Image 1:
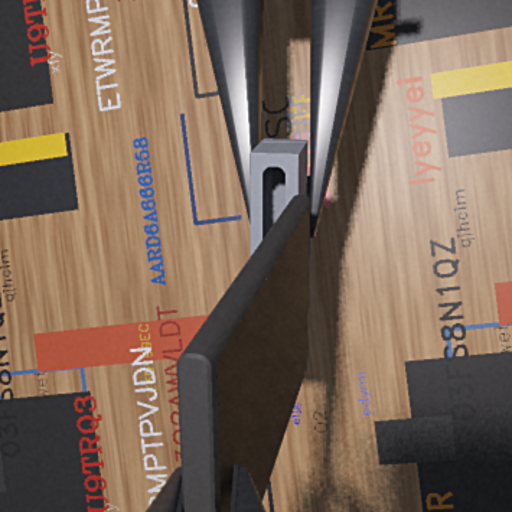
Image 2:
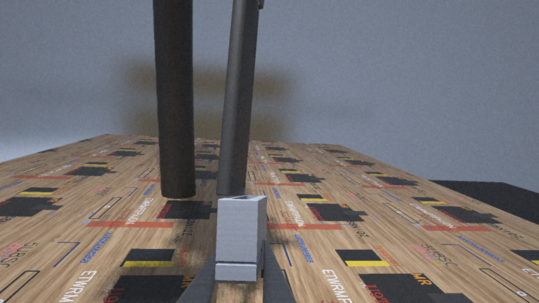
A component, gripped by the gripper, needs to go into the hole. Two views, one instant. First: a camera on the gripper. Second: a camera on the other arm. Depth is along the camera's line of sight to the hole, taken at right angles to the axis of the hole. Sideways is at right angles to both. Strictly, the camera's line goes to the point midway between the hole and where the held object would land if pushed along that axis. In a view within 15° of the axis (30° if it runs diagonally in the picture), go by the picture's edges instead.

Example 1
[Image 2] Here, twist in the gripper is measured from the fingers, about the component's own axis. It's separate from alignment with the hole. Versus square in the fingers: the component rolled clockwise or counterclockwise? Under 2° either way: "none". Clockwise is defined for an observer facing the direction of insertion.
none
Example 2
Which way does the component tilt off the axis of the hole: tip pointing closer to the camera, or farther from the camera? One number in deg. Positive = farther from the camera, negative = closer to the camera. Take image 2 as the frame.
0
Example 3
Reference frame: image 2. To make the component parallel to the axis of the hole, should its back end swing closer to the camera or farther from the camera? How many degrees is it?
0°
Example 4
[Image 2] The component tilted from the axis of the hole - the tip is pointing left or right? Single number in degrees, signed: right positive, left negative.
-3
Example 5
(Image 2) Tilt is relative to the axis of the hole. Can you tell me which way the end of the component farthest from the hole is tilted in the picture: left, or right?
Right
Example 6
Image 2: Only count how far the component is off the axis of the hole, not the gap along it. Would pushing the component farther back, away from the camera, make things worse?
Yes
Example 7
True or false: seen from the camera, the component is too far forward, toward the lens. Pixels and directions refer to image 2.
False
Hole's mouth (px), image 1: (273, 260)
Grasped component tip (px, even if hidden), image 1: (300, 285)
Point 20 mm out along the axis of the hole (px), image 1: (265, 277)
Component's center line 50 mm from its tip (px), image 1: (275, 338)
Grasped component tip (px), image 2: (232, 195)
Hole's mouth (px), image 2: (247, 197)
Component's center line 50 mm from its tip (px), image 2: (239, 113)
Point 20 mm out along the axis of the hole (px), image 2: (248, 162)
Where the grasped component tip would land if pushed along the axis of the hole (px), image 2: (232, 196)
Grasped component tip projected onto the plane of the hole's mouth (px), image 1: (300, 284)
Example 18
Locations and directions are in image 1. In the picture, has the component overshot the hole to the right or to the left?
It has overshot to the right.
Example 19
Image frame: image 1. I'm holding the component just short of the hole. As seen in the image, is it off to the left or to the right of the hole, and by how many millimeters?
To the right, 12.6 mm
